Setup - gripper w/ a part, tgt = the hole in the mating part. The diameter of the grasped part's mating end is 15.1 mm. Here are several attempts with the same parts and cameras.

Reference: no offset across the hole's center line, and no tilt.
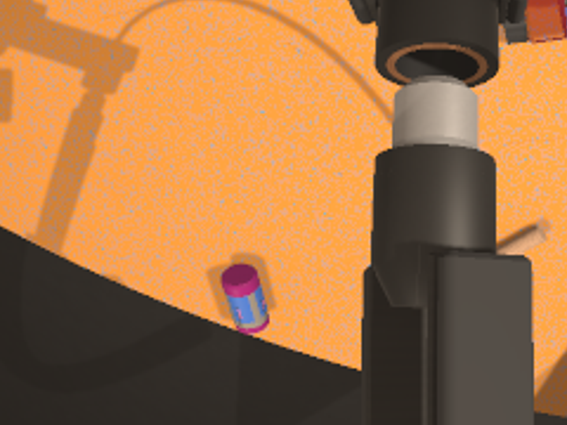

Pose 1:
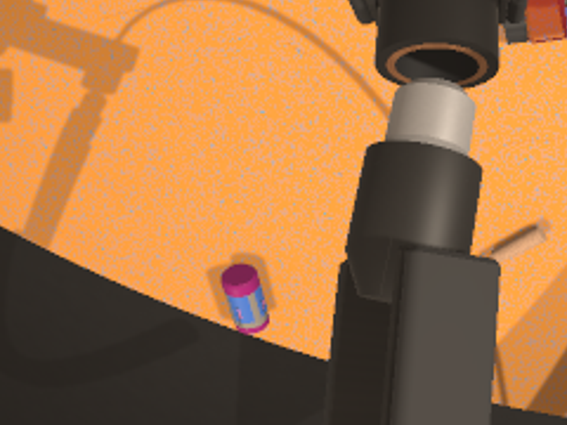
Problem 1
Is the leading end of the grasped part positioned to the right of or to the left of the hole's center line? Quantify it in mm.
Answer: right, 0.1 mm
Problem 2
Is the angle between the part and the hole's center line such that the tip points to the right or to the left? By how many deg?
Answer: right, 9°
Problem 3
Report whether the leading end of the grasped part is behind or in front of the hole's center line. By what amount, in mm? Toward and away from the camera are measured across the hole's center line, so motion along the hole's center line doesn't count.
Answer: behind, 1.9 mm

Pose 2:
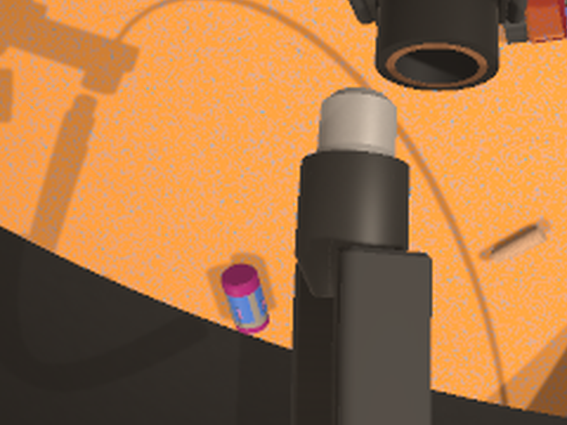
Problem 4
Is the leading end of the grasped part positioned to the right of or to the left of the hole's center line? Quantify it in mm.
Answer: left, 14.3 mm
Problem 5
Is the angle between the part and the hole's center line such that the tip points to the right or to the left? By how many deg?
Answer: 0°
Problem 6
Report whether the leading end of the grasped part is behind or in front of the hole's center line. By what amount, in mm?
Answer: behind, 10.6 mm

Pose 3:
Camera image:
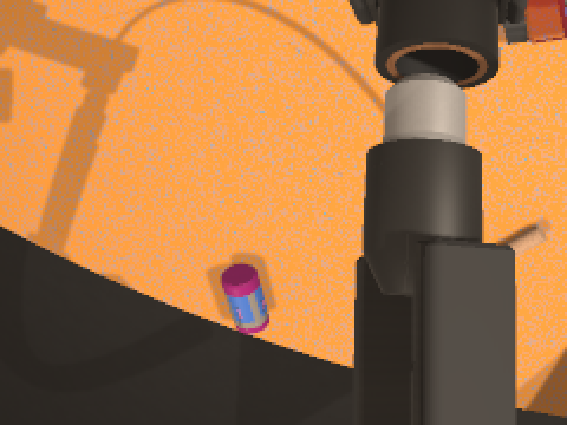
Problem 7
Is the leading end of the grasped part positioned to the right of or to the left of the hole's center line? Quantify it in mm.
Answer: left, 1.9 mm
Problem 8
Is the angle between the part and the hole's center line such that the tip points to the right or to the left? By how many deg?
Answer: 0°
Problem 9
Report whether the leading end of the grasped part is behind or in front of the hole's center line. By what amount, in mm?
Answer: behind, 4.3 mm

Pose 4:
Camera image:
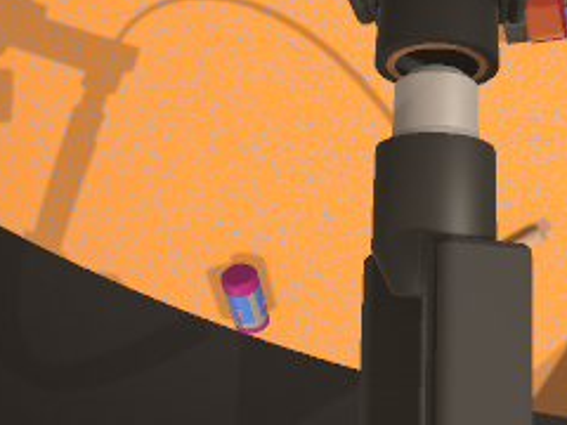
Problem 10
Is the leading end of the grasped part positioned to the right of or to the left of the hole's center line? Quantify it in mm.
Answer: 0.0 mm
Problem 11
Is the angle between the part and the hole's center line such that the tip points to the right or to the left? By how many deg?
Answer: 0°
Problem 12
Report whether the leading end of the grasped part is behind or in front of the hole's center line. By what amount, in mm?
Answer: 0.0 mm

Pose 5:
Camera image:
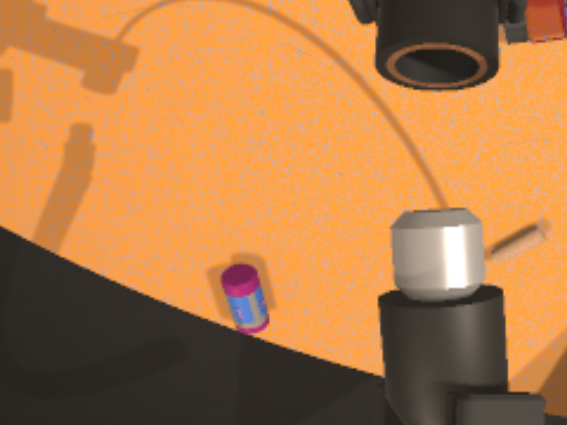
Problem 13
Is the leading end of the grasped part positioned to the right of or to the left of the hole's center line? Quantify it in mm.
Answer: right, 0.2 mm
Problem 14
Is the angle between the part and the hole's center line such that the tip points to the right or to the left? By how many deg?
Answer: left, 4°
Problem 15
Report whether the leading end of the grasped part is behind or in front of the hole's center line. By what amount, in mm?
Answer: in front, 2.3 mm

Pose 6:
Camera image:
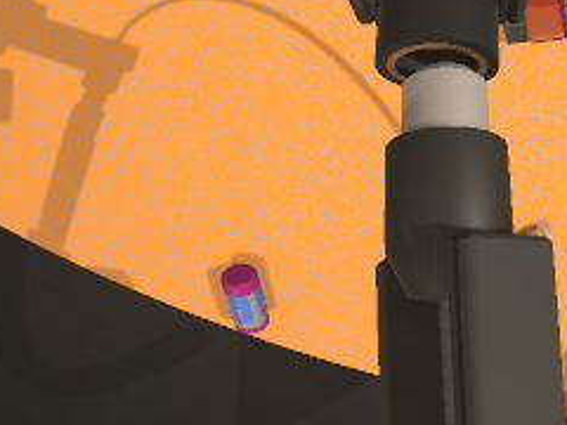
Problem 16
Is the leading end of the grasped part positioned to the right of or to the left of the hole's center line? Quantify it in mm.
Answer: right, 1.4 mm
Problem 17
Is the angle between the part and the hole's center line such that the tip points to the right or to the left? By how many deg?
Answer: left, 2°
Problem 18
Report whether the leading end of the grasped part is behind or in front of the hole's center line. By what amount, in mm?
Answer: in front, 1.3 mm

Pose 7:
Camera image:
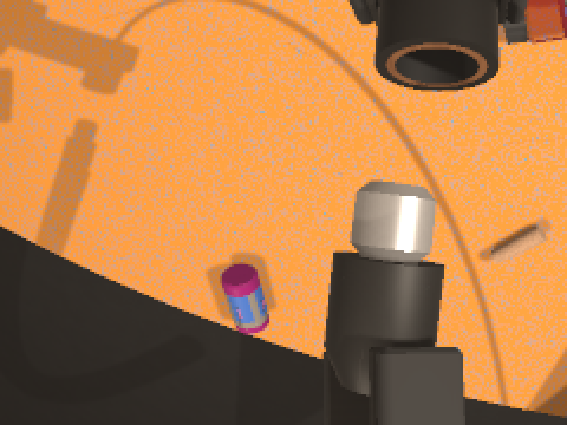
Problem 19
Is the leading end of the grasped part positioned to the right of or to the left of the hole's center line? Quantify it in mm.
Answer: left, 6.5 mm
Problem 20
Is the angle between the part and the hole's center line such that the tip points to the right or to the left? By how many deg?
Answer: right, 5°
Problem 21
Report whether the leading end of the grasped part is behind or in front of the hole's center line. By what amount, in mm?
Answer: behind, 9.5 mm
